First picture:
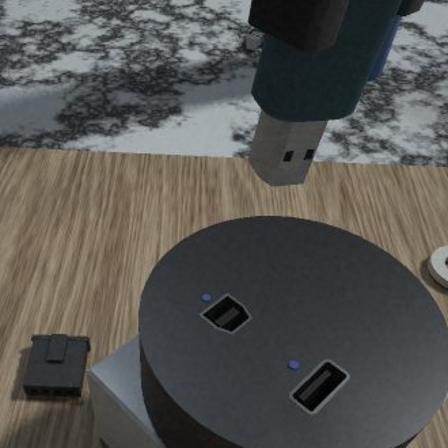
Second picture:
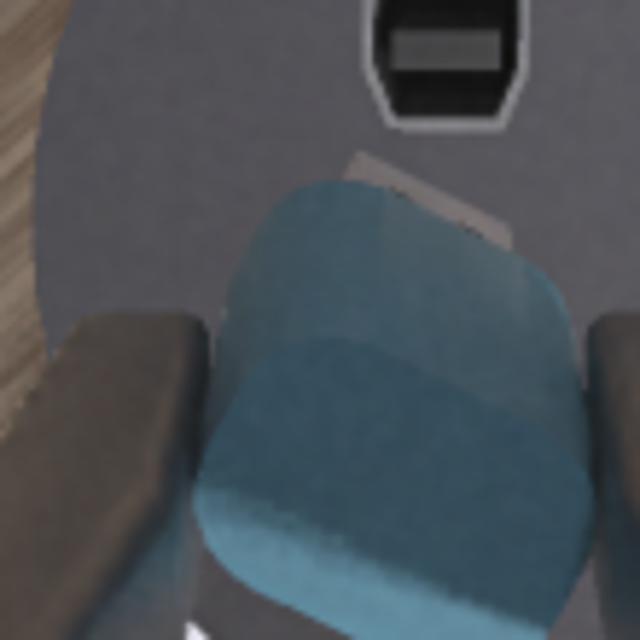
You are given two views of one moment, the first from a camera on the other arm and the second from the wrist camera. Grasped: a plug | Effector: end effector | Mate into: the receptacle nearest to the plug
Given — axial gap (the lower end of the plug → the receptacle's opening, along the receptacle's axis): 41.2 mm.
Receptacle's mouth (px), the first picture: (227, 314)
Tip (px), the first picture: (277, 172)
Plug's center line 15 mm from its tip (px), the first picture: (308, 82)
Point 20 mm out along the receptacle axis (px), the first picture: (238, 252)
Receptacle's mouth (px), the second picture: (446, 52)
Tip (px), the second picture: (398, 255)
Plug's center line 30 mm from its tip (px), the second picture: (397, 449)
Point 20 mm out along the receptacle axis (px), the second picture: (424, 97)
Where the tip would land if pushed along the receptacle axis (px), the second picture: (449, 131)
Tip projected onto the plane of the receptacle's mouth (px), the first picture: (243, 326)
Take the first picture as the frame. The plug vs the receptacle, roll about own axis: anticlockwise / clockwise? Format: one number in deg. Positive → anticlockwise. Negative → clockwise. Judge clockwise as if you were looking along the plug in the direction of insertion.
-27
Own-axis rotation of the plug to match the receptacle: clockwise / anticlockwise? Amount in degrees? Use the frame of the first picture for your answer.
Anticlockwise, 27 deg
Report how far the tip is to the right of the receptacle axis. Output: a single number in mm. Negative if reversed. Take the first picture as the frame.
4
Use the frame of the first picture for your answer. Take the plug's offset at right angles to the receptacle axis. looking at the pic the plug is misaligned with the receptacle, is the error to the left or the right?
to the right
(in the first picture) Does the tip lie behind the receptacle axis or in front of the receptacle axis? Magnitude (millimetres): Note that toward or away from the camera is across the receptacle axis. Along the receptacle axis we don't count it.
In front, 2 mm
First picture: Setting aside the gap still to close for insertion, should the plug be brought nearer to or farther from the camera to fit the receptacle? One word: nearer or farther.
farther
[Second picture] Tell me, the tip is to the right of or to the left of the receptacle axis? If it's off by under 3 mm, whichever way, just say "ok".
ok
